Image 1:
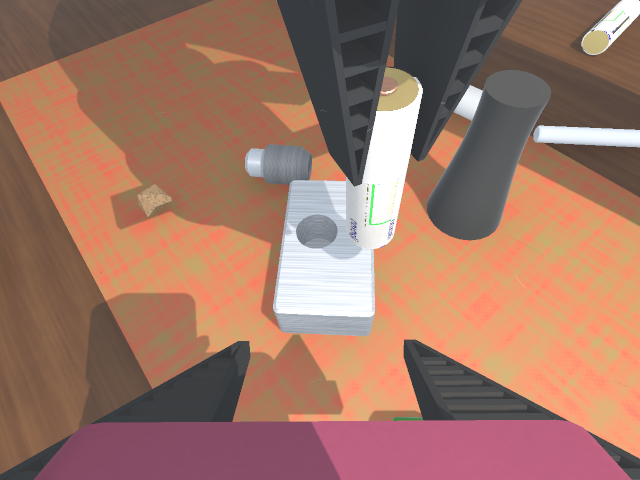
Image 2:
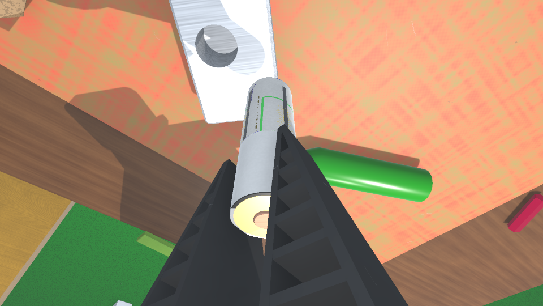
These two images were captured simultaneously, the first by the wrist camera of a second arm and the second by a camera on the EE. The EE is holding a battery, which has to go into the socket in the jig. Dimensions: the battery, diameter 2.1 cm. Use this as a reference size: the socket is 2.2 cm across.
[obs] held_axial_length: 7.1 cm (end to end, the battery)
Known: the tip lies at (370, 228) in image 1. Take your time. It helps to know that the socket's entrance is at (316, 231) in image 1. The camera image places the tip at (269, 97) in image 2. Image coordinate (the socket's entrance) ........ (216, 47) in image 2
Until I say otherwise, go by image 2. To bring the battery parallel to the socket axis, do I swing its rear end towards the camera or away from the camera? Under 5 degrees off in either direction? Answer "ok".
ok
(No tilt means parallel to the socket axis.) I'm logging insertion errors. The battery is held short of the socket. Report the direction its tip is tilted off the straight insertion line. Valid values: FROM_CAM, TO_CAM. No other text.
TO_CAM
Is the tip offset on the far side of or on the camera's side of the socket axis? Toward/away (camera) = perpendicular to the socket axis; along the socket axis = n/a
far side
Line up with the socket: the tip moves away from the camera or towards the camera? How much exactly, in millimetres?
towards, 7 mm
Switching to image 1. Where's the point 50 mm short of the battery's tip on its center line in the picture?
(378, 142)
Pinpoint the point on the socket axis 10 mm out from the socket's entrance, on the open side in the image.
(315, 219)
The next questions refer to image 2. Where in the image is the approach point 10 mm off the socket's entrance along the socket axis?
(213, 53)
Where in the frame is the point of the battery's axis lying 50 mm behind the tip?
(267, 169)
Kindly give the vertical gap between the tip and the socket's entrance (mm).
28 mm
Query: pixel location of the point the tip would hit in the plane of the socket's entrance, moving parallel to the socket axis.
(269, 74)
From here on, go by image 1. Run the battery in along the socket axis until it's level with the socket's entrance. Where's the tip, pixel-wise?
(366, 261)
